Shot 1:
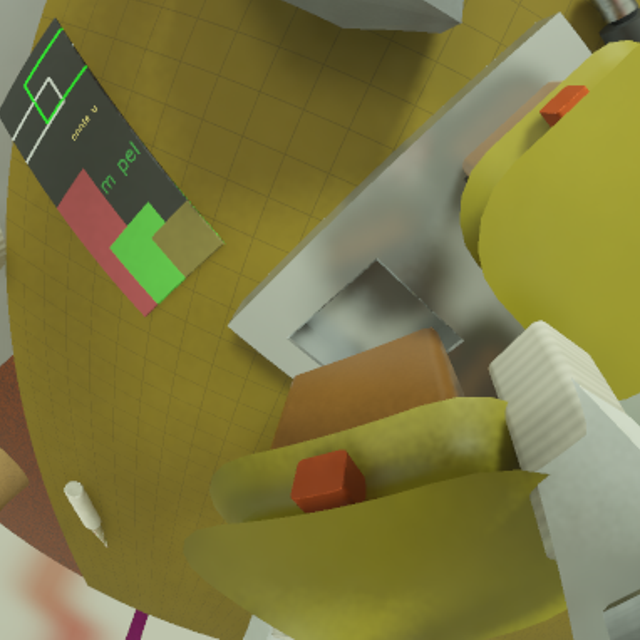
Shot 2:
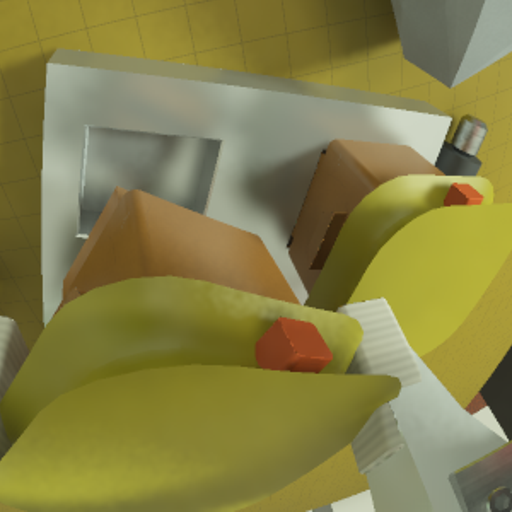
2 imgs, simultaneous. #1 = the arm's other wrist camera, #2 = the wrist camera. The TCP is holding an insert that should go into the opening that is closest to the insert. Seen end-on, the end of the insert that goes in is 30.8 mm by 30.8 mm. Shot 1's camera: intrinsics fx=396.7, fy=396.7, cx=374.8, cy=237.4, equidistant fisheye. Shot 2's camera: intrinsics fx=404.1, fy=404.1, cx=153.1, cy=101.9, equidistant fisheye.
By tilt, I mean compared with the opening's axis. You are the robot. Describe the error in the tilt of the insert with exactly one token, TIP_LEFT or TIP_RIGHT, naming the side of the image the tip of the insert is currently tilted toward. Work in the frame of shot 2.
TIP_LEFT

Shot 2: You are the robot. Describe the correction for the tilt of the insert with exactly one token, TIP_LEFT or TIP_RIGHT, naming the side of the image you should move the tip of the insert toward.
TIP_RIGHT

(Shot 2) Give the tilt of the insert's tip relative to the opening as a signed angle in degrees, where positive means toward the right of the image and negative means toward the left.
-4°

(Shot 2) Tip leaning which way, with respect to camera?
Away from the camera.

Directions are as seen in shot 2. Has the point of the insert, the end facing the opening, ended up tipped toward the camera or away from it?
Away from it

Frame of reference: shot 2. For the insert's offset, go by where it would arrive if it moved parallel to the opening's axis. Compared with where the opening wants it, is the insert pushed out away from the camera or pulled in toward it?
Pushed out

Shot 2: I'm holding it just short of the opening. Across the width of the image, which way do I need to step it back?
To the right.

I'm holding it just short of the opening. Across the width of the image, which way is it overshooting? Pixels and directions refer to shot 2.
To the left.

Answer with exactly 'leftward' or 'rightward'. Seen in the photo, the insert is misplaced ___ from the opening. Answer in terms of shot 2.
leftward

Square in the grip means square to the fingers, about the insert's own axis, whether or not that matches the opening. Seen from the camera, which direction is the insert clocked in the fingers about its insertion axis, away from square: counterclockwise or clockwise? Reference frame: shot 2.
clockwise

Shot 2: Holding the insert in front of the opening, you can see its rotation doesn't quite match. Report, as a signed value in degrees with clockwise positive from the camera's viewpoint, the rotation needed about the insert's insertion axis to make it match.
-20 degrees

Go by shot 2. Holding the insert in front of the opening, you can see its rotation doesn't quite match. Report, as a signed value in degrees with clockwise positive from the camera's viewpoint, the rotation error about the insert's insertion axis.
+20 degrees
